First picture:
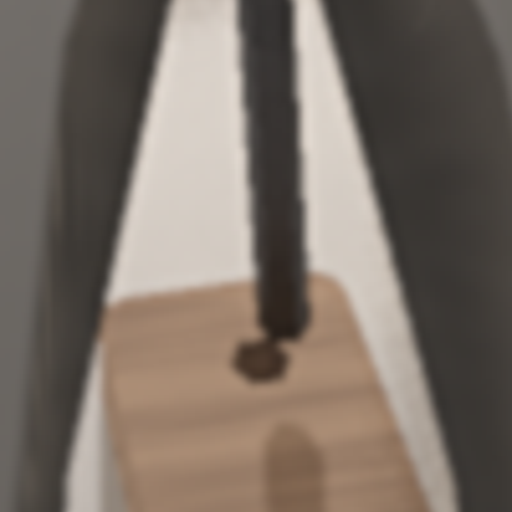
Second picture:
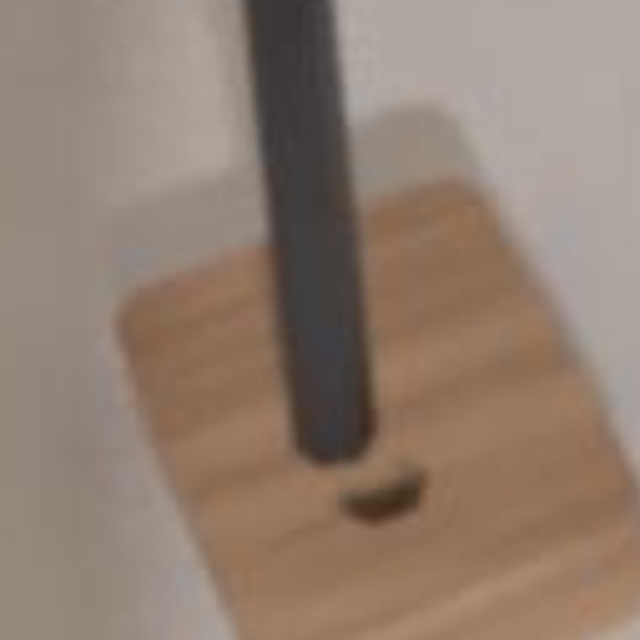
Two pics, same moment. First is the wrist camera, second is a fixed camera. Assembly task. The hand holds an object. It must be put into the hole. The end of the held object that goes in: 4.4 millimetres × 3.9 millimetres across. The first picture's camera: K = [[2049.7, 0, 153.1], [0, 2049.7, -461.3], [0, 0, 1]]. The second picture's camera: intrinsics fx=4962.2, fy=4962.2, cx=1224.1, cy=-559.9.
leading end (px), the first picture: [284, 327]
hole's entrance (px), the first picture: [260, 361]
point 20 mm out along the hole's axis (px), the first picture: [270, 167]
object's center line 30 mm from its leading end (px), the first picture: [266, 29]
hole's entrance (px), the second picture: [381, 488]
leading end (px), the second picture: [336, 444]
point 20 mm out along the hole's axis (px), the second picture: [319, 213]
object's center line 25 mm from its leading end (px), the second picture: [296, 72]
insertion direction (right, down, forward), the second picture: [0.06, 0.81, 0.59]
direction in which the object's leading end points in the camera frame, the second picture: [-0.02, 0.84, 0.55]
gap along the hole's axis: 3.8 mm
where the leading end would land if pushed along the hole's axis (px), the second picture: [348, 494]
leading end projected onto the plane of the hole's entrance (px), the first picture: [282, 362]

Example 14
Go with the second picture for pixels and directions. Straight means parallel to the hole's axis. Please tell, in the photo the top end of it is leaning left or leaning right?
right

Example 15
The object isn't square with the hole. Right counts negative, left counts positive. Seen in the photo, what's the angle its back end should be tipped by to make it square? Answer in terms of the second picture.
5°

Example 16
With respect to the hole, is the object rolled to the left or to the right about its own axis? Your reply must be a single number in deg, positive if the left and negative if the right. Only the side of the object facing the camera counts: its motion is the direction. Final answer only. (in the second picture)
13
